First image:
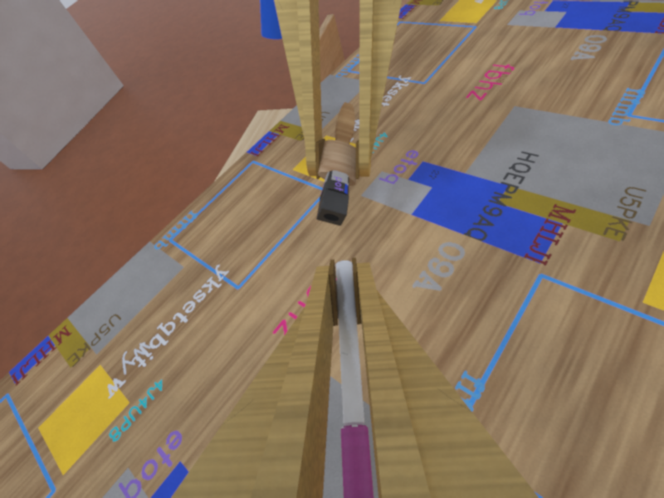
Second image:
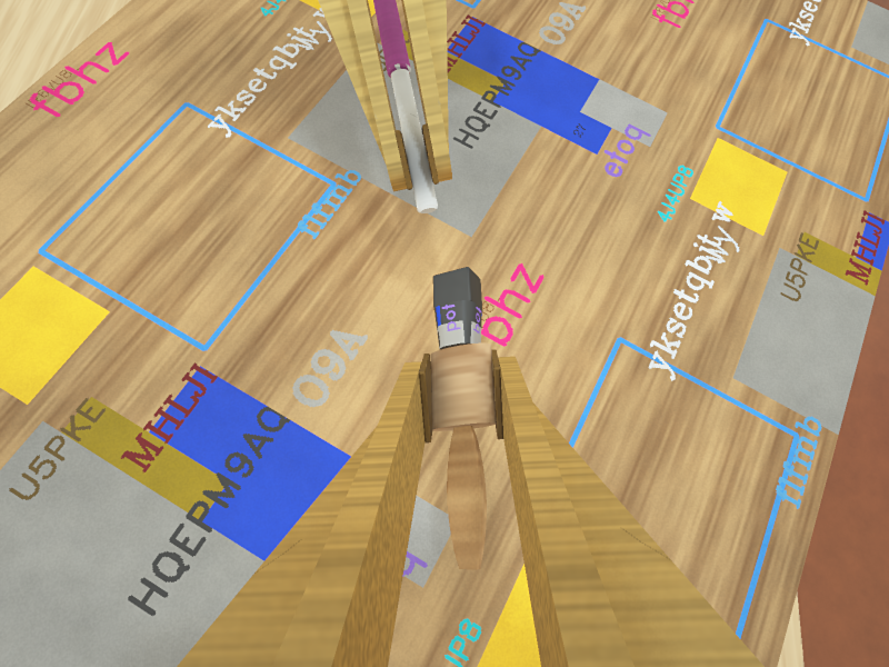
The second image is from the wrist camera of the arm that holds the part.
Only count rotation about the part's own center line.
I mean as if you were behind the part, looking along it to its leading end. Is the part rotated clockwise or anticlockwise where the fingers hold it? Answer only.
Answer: Anticlockwise

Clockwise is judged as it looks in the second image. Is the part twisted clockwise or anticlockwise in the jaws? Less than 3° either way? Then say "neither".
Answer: Anticlockwise

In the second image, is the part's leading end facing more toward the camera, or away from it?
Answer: Away

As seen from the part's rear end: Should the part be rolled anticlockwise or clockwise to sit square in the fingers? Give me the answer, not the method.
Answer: Clockwise

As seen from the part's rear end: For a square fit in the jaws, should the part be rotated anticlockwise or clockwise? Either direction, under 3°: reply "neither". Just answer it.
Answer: Clockwise

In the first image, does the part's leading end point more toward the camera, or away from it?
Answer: Toward
